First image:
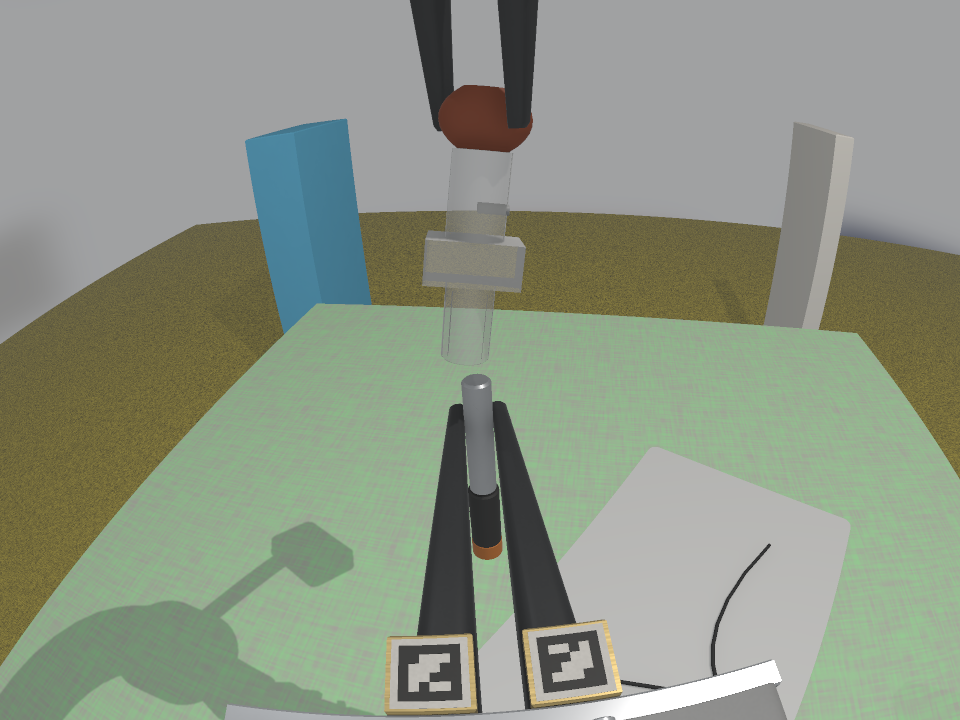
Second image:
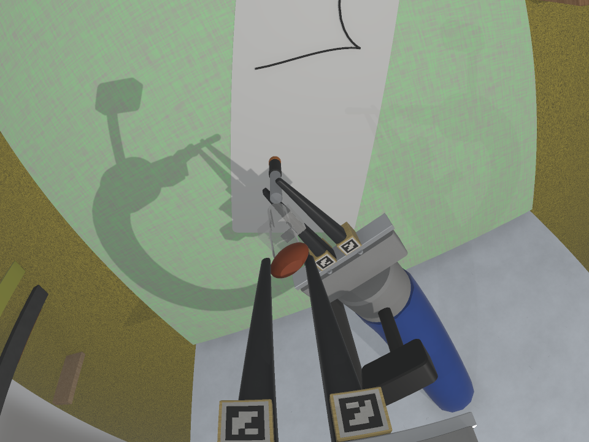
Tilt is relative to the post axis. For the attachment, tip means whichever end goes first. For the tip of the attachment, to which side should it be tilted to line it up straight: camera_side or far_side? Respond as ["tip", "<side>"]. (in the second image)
["tip", "camera_side"]

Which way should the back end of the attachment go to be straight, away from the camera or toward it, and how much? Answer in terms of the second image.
Away from the camera, 7 degrees.

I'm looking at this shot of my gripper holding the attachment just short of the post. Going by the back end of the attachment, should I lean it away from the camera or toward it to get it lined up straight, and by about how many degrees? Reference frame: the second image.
Away from the camera, 7°

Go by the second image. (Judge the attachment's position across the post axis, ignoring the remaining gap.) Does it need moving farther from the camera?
No.

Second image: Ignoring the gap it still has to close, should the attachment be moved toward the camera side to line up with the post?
Yes

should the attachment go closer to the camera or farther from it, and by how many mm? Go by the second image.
closer to the camera, 4.7 mm

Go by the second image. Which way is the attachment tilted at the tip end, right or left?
Left

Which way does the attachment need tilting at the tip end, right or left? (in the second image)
Right

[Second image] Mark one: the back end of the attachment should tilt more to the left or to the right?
left
